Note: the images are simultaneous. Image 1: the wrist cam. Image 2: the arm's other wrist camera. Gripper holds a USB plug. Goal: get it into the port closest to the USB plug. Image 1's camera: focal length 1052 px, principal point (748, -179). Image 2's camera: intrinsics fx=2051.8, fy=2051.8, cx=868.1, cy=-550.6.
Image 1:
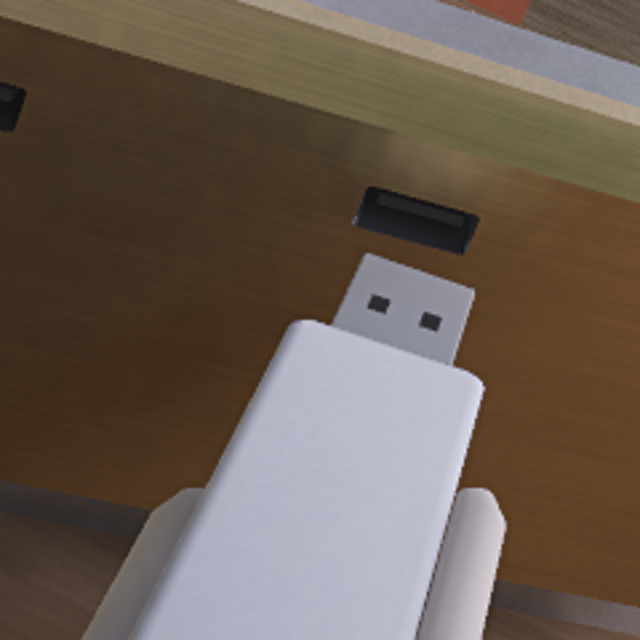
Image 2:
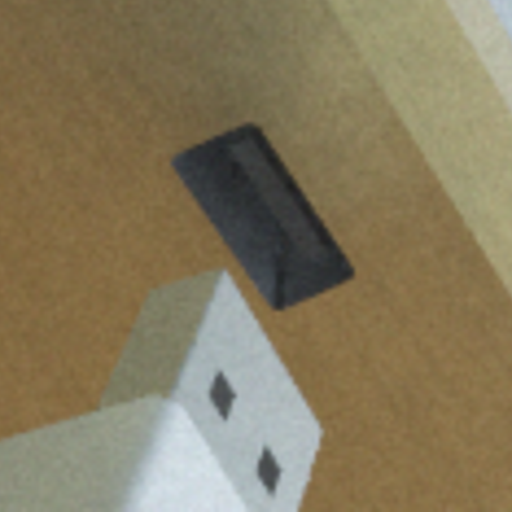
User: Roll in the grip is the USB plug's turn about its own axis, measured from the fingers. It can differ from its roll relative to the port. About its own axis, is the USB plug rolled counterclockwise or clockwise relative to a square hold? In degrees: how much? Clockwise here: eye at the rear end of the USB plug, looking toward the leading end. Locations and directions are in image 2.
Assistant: 25 degrees clockwise
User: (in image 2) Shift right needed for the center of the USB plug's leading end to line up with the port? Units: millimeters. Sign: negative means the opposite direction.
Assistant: 1
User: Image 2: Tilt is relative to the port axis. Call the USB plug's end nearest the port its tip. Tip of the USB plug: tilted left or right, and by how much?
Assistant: Right by 11°
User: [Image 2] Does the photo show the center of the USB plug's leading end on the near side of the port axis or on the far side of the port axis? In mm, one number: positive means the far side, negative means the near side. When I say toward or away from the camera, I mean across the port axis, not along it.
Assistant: 2
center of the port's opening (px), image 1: (417, 221)
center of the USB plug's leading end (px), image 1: (414, 285)
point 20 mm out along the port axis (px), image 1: (384, 349)
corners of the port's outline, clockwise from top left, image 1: (368, 184), (481, 216), (464, 256), (351, 225)
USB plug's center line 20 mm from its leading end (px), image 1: (345, 461)
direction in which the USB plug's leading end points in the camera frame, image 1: [0.00, -0.34, 0.94]
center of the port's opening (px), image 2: (264, 218)
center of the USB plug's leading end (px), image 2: (237, 359)
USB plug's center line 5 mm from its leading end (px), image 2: (209, 434)
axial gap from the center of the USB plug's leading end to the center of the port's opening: 8 mm
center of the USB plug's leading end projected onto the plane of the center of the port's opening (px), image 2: (251, 250)
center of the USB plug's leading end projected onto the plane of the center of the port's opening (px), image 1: (426, 237)
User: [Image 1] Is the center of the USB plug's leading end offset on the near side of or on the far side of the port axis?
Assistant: far side
